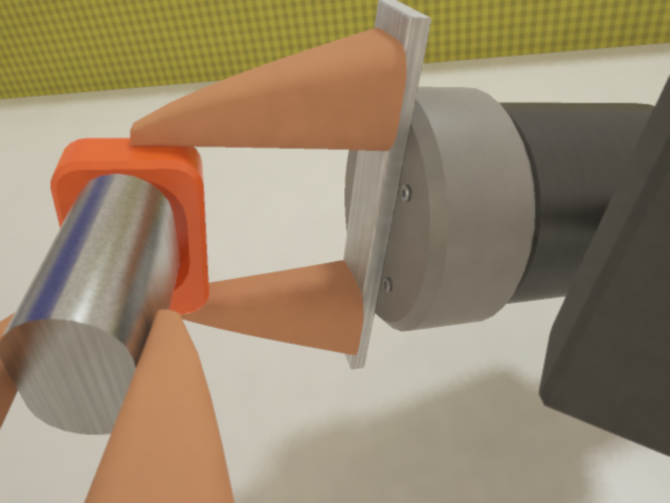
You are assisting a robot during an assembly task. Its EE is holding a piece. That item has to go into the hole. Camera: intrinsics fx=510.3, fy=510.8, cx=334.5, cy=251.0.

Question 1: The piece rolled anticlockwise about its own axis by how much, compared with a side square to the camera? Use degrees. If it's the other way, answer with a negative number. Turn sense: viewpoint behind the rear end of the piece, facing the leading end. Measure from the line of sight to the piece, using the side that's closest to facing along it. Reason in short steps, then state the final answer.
Across its leading end, its midline runs from [85, 234] to [176, 234]
Square to the camera, that would run from [85, 220] to [174, 248]
So it's rolled about 24° anticlockwise
Final answer: 24
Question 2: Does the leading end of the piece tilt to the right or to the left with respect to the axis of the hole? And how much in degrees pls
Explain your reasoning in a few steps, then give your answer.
Leading end at [131, 234]
30 mm back along its center line: [99, 324]
If it were straight, that would be at [119, 313]
The difference has a component of 18.9 px to the left
At about 5.23 px/mm, that's 18.9 / 5.23 = 3.6 mm
Its rear end leans asin(3.6 / 30) = 7° that way, so its leading end points to the right
Final answer: right, 7°
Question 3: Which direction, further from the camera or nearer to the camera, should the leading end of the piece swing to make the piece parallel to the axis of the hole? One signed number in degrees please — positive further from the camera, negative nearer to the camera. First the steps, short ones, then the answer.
Leading end at [131, 234]
30 mm back along its center line: [99, 324]
If it were straight, that would be at [119, 313]
The difference has a component of 13.0 px further from the camera
At about 3.62 px/mm, that's 13.0 / 3.62 = 3.6 mm
Its rear end leans asin(3.6 / 30) = 7° that way, so its leading end points nearer to the camera
Final answer: 7
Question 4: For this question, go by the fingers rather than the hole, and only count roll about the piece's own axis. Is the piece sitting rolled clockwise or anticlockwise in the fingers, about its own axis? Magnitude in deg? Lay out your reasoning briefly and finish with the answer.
Across its leading end, its midline runs from [85, 234] to [176, 234]
Square in the fingers, that would run from [85, 235] to [176, 234]
So it's rolled about 1° clockwise
Final answer: clockwise, 1°
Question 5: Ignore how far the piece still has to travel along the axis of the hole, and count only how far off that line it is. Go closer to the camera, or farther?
Farther.
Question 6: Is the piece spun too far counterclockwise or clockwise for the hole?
Counterclockwise
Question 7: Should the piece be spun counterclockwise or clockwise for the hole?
Clockwise
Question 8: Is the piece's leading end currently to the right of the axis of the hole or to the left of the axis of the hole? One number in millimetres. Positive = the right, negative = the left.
-1.8
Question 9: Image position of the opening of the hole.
[137, 244]
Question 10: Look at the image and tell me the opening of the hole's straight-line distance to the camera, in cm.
15.0 cm
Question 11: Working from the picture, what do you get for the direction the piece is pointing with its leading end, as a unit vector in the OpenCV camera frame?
[-0.08, -0.64, 0.76]
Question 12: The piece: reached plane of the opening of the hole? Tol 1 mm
no
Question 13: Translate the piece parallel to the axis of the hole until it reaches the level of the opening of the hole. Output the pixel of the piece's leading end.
[133, 218]
